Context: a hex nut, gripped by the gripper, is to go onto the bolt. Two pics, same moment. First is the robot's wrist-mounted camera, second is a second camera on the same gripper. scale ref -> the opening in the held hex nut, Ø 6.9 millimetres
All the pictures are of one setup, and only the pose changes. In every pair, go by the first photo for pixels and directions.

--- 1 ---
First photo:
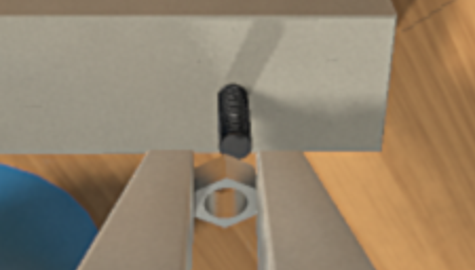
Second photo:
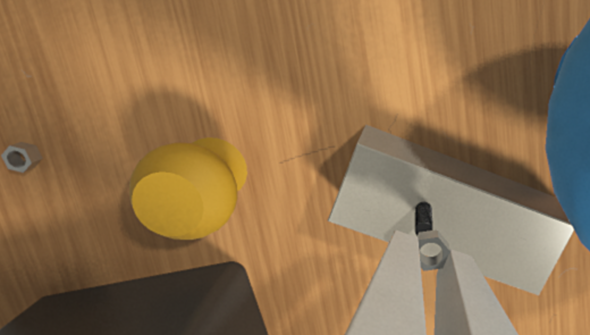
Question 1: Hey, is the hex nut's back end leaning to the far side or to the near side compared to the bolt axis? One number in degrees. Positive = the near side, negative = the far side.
-6
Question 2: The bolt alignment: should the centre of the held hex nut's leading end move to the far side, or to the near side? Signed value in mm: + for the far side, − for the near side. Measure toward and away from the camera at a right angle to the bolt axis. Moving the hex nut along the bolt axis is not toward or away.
0
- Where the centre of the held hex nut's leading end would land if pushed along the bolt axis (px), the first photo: [223, 147]

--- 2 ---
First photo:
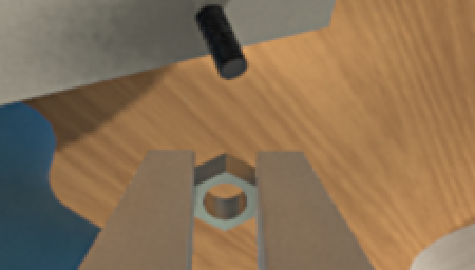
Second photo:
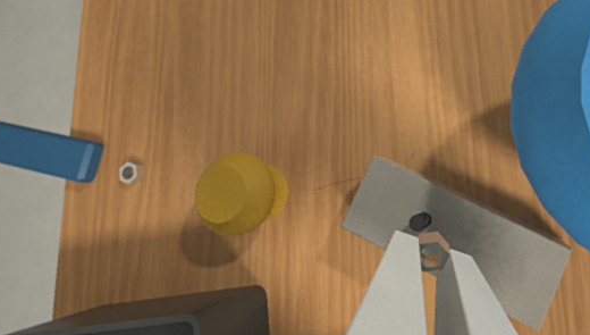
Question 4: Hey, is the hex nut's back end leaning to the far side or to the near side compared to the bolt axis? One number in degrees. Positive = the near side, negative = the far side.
28
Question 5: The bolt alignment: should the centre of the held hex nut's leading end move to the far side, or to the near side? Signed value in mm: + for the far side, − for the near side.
3
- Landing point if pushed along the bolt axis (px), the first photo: [185, 80]
